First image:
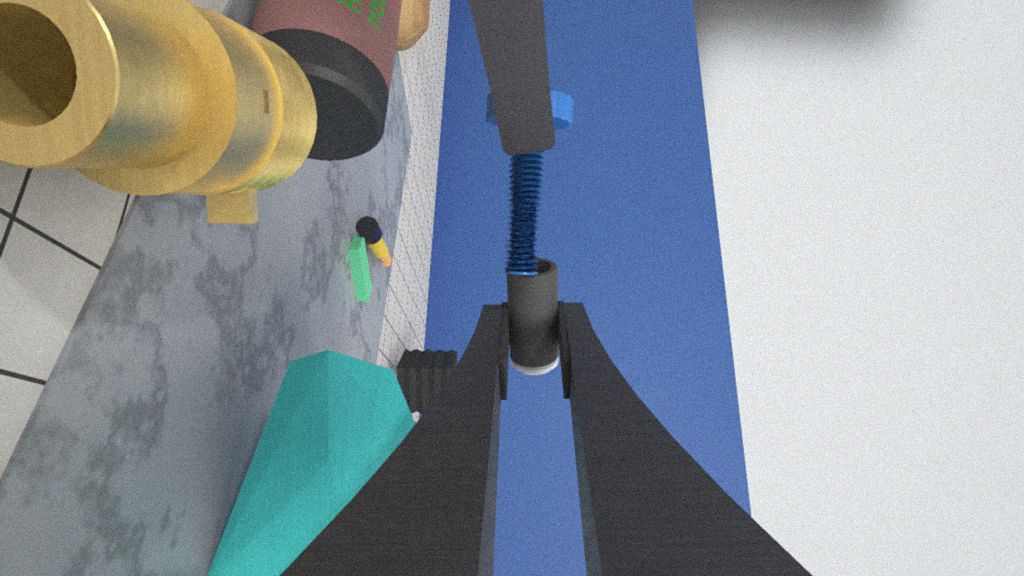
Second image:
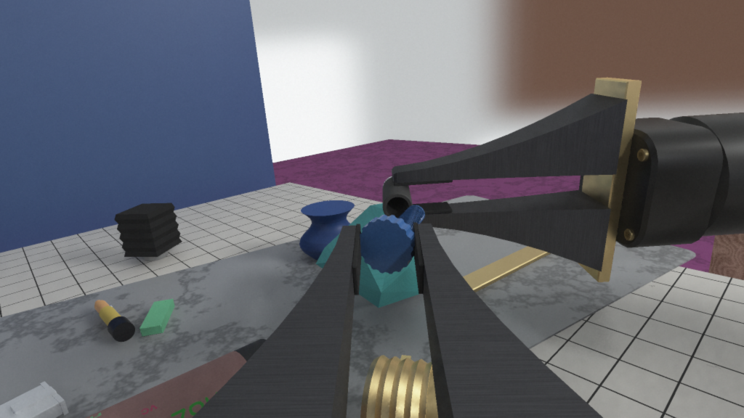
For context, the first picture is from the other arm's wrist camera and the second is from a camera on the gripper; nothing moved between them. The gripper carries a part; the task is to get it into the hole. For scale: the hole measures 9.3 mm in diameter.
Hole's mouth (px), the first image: (532, 266)
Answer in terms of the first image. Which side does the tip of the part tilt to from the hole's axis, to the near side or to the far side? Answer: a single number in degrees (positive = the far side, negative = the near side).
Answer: -19
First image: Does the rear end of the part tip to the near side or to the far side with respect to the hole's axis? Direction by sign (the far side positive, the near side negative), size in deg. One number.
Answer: 19
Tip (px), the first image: (520, 273)
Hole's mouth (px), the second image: (397, 207)
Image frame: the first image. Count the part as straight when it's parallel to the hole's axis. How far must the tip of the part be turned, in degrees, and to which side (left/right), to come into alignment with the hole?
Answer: 5 degrees, right
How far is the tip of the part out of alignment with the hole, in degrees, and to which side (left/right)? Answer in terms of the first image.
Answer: 5 degrees, left
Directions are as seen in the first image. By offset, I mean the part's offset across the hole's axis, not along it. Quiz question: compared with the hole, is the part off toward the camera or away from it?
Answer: Toward it
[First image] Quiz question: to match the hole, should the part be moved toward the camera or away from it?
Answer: Away from it
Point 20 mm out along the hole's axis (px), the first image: (530, 184)
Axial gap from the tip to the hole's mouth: 1.4 mm
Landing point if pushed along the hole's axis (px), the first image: (520, 279)
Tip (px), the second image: (415, 213)
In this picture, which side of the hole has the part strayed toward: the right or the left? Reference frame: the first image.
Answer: It has strayed toward the left.
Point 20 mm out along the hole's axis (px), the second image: (399, 226)
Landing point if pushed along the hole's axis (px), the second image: (415, 212)
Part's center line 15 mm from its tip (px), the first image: (524, 207)
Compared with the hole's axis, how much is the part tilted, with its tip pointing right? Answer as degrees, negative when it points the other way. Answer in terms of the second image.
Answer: 19
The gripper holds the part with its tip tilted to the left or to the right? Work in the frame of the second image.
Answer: The tip is tilted to the right.
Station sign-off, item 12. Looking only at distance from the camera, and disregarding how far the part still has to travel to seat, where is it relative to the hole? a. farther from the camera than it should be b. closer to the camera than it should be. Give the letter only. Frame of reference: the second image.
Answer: a
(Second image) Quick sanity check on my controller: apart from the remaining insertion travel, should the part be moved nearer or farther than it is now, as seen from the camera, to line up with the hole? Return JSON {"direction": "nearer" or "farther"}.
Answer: {"direction": "nearer"}
